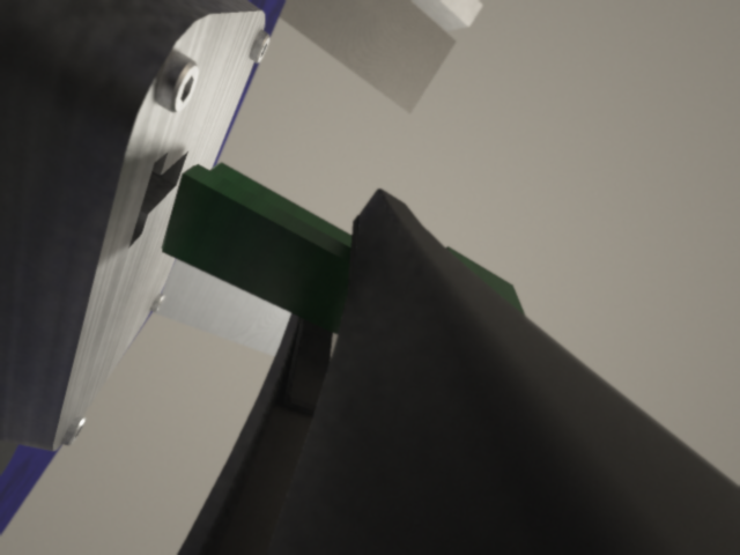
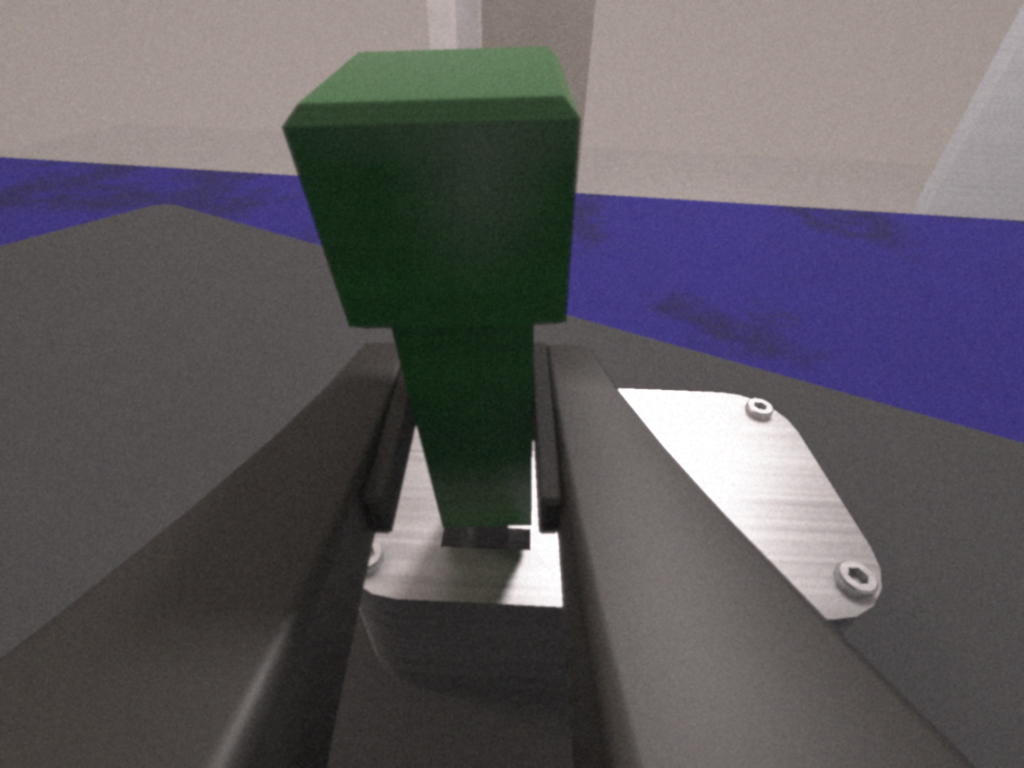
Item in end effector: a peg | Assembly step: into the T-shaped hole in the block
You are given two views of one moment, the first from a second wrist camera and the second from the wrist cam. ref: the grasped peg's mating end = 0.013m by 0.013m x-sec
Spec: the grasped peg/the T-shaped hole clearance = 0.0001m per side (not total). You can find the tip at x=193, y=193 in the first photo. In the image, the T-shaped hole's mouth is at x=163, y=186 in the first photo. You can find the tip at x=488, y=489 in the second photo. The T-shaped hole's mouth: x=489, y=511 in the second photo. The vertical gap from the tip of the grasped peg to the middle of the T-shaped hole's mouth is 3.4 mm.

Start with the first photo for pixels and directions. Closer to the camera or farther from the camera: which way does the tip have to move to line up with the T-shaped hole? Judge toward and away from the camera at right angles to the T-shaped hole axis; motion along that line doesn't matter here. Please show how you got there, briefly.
The first photo: tip at x=193, y=193, T-shaped hole at x=163, y=186
The second photo: tip at x=488, y=489, T-shaped hole at x=489, y=511
Let g be the gap along the axis, d the offset away from the first photo's camera, and s the offset downward in the first photo
s ≈ -0.9 mm
In the first photo it looks 3.5 mm out along the axis: 0.98 g + 0.19 d = 3.5
In the second photo it looks 0.0 mm across the axis (right is positive): 0.62 d + 0.78 s = 0.0
Solving: g = 3.4 mm, d = 1.1 mm
Final answer: closer
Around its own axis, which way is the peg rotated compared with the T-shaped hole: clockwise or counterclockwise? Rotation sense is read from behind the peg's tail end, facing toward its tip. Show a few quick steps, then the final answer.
Across its tip, its midline runs from x=183, y=225 to x=205, y=157
Matched to the T-shaped hole, that would run from x=182, y=226 to x=206, y=156
So it's rolled about 2° counterclockwise
Final answer: counterclockwise
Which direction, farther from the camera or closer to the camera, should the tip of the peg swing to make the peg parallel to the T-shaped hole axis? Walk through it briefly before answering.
Tip at x=193, y=193
20 mm back along its center line: x=320, y=260
If it were straight, that would be at x=319, y=256
The difference has a component of 3.2 px closer to the camera
At about 1.41 px/mm, that's 3.2 / 1.41 = 2.3 mm
Its tail end leans asin(2.3 / 20) = 7° that way, so its tip points farther from the camera
Final answer: closer
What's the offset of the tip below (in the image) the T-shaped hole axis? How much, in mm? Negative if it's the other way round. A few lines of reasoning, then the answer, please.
Tip at x=193, y=193, T-shaped hole at x=163, y=186
Gap along the axis ≈ 3.4 mm
Pushed straight in, it lands at x=168, y=181
Its miss has a component of 6.8 px up in the image
Scale that way ≈ 7.38 px/mm
Offset = 6.8 / 7.38 = 0.9 mm
Final answer: -0.9
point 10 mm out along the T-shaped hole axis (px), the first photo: x=236, y=221
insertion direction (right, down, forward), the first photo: [-0.83, -0.42, -0.36]
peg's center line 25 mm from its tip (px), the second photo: x=476, y=371
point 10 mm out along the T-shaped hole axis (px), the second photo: x=488, y=468
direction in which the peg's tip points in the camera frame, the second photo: [0.03, 0.71, 0.70]
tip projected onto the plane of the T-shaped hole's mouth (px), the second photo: x=489, y=503
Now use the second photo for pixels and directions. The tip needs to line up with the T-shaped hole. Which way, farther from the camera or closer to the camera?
closer
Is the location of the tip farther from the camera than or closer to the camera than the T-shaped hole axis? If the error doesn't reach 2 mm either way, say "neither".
neither
